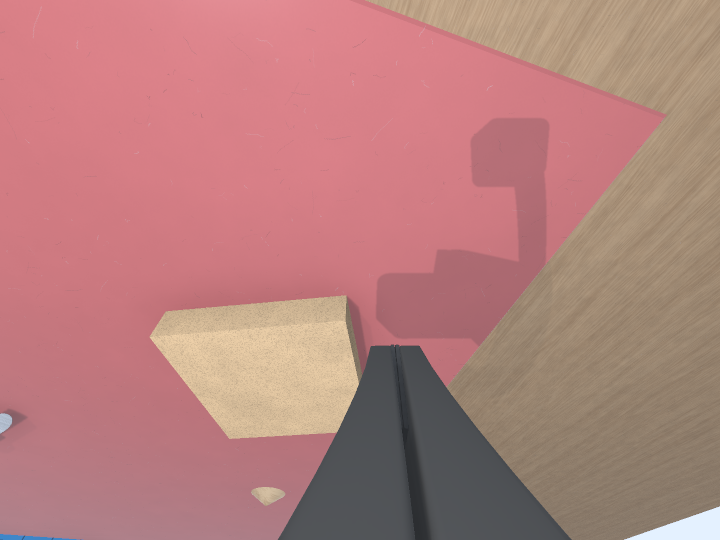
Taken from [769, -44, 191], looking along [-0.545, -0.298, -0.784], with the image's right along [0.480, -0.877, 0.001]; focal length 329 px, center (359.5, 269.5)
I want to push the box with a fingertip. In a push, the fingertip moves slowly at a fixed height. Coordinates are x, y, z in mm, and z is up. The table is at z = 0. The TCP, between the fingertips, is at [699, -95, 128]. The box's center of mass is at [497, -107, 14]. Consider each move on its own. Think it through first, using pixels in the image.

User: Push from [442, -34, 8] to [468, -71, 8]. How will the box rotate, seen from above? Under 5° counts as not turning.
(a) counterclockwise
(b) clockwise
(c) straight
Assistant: Center of mass: [279, 377]
Path: [188, 381] to [233, 378]
Looking along the push, its line passes 3 mm right of the center of mass.
That leaves almost no lever to turn it.
Answer: c

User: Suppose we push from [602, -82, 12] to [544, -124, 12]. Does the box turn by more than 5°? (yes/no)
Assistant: Center of mass: [279, 377]
Path: [296, 293] to [316, 353]
Looking along the push, its line passes 41 mm left of the center of mass.
Pushing on the left turns it clockwise.
Answer: yes
